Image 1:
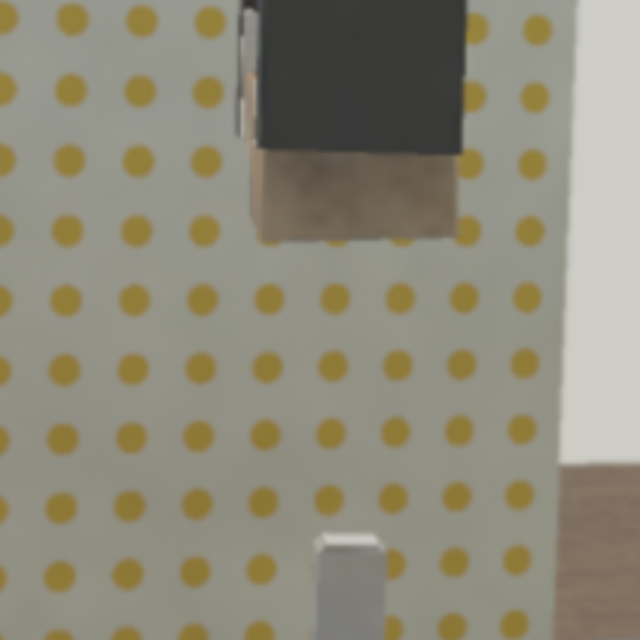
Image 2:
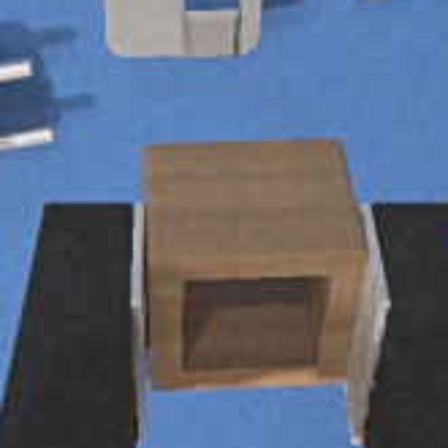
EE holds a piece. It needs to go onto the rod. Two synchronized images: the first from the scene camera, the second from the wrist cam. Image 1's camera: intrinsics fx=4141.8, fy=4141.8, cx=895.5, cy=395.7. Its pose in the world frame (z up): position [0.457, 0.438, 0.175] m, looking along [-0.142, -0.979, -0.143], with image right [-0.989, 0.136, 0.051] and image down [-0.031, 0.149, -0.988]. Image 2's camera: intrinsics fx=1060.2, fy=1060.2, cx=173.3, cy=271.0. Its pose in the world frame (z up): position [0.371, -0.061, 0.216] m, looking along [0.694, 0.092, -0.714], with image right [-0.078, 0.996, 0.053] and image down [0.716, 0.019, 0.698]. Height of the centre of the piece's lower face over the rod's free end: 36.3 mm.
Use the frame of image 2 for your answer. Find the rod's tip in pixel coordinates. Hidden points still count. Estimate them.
[213, 38]

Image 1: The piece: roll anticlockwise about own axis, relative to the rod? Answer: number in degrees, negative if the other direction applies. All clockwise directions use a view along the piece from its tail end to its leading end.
0

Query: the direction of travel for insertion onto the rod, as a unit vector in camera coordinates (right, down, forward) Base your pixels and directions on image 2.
[-0.05, -0.70, 0.71]

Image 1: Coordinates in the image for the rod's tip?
[350, 538]

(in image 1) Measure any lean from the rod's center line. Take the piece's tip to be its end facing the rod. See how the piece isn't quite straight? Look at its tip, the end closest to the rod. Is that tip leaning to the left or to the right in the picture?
Right

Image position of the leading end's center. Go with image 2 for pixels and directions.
[237, 211]

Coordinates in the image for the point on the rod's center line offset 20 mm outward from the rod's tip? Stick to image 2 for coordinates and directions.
[225, 123]

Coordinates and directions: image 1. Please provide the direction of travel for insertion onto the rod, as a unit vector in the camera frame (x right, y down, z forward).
[-0.05, 0.99, 0.14]

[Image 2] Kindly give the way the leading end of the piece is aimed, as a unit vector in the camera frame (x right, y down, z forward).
[-0.05, -0.73, 0.68]

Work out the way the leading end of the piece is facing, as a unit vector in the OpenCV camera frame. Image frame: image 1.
[0.00, 0.99, 0.16]

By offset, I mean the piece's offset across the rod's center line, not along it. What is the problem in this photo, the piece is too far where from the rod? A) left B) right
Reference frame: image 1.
A

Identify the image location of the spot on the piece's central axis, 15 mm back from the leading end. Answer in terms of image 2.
[250, 308]

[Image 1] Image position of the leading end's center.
[353, 229]

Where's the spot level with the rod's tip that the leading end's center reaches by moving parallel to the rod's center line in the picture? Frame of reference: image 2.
[213, 43]

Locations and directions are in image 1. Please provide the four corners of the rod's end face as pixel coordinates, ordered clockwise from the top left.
[323, 534], [373, 534], [377, 543], [327, 543]

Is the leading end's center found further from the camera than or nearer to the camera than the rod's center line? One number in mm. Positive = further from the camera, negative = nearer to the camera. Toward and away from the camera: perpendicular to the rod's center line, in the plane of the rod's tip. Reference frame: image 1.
-0.1

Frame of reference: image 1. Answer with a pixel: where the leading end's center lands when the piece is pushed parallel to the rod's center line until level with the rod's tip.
[343, 538]

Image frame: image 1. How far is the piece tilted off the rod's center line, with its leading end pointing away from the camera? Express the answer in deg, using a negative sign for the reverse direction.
0

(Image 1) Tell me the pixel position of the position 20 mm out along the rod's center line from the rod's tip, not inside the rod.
[355, 369]
